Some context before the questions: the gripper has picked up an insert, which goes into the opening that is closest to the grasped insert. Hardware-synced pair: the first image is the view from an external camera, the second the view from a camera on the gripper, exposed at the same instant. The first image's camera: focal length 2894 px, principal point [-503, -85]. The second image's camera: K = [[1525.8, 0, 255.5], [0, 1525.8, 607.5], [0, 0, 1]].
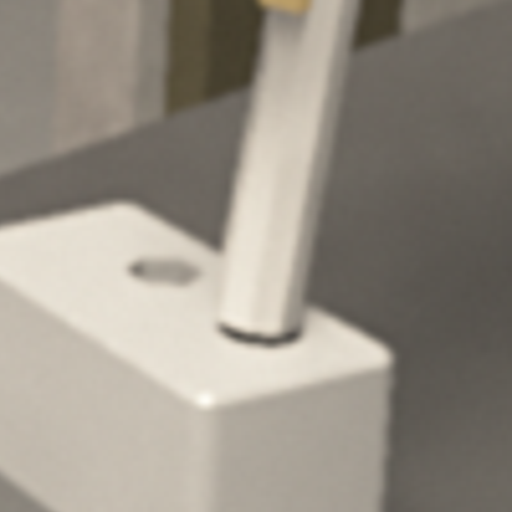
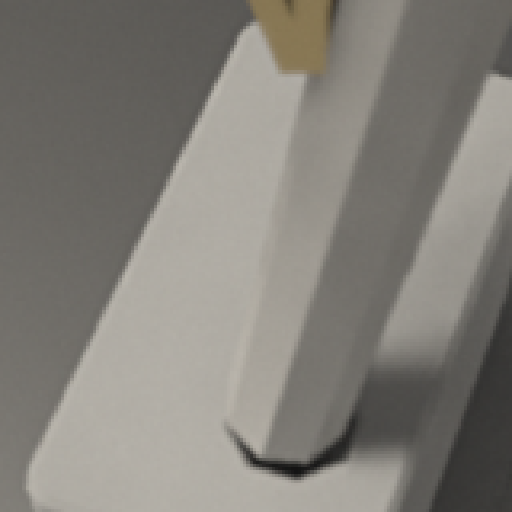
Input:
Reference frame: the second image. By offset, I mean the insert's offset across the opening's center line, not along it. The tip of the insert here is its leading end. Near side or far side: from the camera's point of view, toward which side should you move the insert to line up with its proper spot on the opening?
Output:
Near side

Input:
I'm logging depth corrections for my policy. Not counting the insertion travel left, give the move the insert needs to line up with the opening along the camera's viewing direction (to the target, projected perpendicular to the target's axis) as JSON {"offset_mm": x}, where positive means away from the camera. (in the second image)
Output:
{"offset_mm": -1}

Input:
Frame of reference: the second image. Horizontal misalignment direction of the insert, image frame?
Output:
left

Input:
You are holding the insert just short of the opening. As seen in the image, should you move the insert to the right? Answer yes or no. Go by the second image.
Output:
Yes

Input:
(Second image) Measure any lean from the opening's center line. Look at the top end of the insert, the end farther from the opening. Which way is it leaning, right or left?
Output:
Right

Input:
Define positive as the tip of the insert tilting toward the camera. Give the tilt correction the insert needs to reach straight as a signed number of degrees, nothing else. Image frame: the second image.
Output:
2

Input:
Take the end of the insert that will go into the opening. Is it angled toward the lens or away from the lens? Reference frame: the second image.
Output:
Away from the lens
